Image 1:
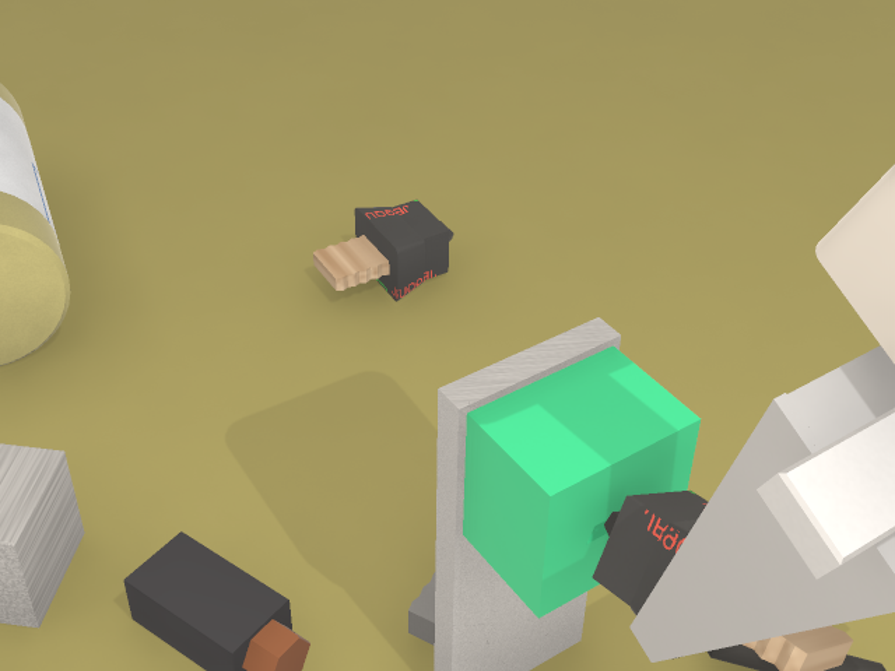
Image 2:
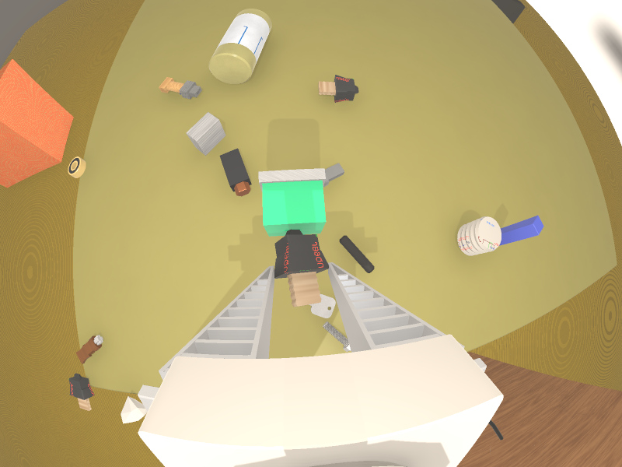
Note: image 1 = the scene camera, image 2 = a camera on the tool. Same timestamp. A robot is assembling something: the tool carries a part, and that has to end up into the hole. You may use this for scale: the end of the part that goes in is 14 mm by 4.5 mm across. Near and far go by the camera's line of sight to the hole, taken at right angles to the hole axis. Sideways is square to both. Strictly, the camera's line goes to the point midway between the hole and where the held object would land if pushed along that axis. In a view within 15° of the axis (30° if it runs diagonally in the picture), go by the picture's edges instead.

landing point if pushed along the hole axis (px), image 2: [294, 229]
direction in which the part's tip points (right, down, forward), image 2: [-0.18, -0.94, 0.29]
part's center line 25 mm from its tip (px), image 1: [708, 578]
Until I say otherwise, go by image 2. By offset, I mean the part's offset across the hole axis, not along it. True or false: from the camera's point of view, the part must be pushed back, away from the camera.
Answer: True
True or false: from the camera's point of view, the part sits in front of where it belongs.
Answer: True
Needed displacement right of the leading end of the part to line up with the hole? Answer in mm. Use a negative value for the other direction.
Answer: -1.3
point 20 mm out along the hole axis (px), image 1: [674, 583]
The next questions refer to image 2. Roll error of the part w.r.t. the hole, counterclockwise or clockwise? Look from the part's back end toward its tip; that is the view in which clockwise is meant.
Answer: clockwise
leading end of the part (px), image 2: [294, 230]
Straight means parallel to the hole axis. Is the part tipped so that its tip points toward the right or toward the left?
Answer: Its tip points toward the left.
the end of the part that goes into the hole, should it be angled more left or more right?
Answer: right
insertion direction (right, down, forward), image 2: [-0.07, -0.98, 0.21]
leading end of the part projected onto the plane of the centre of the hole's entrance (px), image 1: [617, 515]
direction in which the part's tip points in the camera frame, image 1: [-0.65, -0.42, 0.63]
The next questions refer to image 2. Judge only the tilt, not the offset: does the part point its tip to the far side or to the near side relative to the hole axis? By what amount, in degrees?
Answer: far side, 5°
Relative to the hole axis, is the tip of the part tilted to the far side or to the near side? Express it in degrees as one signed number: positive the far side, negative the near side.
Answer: 5
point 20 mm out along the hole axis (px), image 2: [293, 257]
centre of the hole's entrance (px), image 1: [612, 523]
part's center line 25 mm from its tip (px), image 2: [300, 263]
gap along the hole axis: 0.5 mm
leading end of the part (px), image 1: [619, 517]
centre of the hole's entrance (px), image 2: [292, 230]
